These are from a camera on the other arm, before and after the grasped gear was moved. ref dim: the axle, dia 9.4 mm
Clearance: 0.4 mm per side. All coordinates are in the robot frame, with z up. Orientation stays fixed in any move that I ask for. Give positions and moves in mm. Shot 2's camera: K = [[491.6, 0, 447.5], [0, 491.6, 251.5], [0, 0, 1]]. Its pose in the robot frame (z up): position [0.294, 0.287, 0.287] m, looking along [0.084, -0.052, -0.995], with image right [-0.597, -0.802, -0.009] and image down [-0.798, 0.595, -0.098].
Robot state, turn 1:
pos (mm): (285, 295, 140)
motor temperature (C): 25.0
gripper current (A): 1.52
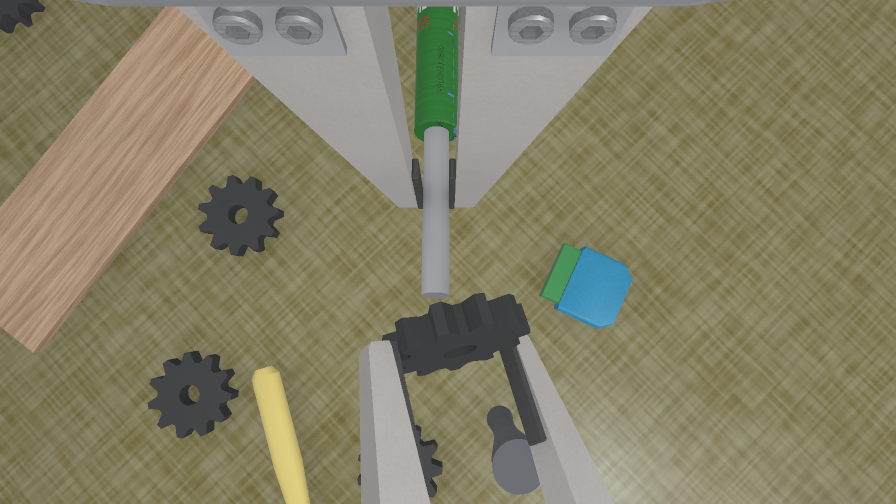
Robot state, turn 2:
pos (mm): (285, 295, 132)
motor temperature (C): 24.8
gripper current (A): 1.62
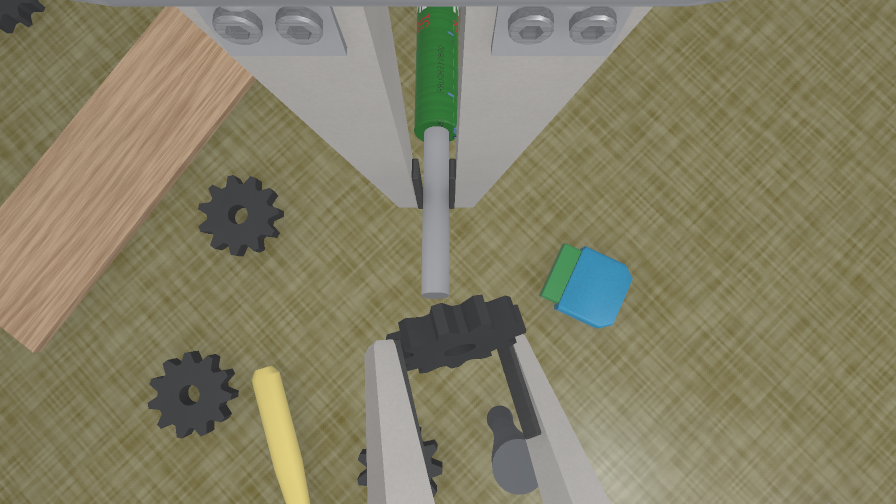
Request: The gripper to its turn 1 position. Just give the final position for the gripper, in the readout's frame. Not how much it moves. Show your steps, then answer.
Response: Now at (285, 295, 132)
Move by (0, 0, 8)
x: 285 + 0 = 285
y: 295 + 0 = 295
z: 132 + 8 = 140
Final answer: (285, 295, 140)
